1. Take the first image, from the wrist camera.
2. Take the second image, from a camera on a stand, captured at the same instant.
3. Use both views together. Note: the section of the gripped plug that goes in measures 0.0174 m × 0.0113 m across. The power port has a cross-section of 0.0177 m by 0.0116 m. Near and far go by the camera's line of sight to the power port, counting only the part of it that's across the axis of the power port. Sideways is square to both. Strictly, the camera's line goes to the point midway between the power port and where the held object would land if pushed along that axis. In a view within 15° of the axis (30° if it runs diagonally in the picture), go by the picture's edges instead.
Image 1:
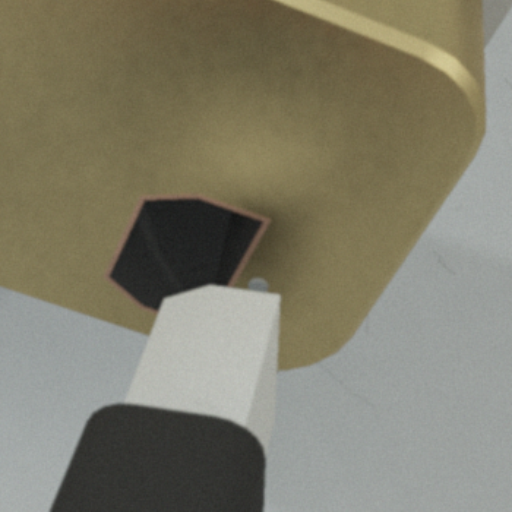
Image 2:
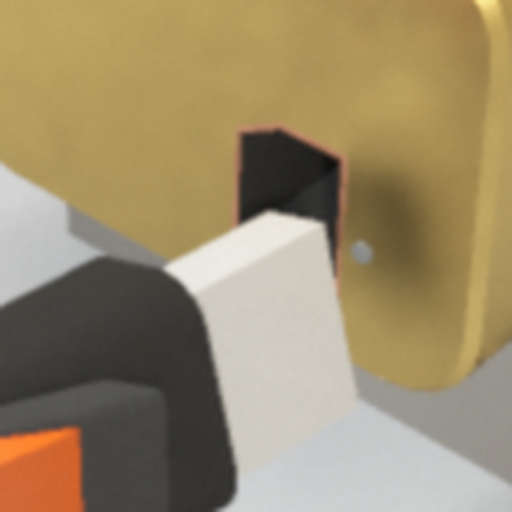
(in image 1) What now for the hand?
Swing the gripped plug's tail end 4° to the right and 4° away from the viewer, pivoting on its tip. Turn it 20° clockwise, as seen from its tail end. Shift the gripped plug 6 mm to the left and 4 mm toward the viewer. Then slide it straight in.
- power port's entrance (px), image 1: (180, 257)
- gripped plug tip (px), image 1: (221, 350)
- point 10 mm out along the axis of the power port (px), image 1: (158, 337)
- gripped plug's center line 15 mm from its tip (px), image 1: (181, 479)
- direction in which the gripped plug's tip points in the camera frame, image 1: [0.12, -0.48, 0.87]
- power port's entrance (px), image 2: (287, 212)
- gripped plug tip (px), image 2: (297, 304)
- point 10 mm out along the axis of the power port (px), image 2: (216, 263)
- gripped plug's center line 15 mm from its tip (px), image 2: (174, 373)
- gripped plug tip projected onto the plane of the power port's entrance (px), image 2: (345, 268)
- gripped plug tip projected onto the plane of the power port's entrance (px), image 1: (233, 295)
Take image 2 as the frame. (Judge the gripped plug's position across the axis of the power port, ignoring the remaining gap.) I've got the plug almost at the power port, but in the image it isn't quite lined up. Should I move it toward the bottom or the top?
top
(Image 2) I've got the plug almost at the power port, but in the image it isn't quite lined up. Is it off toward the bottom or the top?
bottom
